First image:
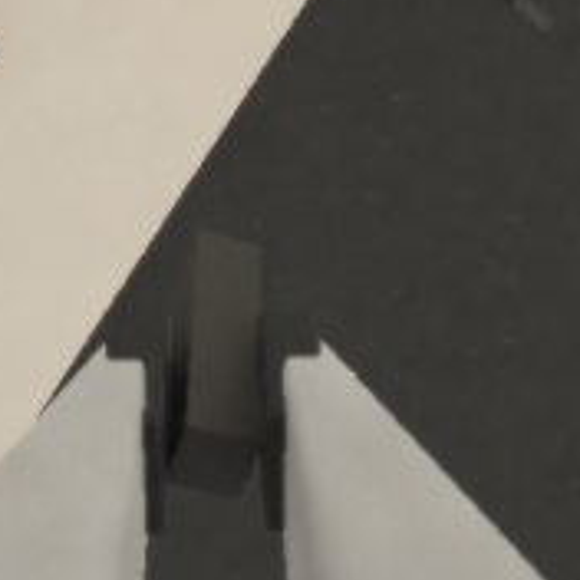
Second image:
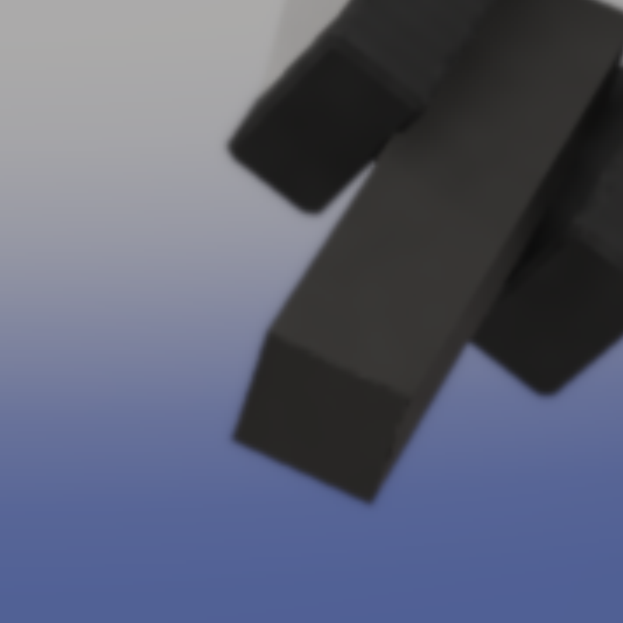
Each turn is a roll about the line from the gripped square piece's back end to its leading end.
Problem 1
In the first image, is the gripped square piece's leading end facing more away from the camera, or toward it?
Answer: away
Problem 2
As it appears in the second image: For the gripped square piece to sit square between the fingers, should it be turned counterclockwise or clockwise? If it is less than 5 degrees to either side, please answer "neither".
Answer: clockwise
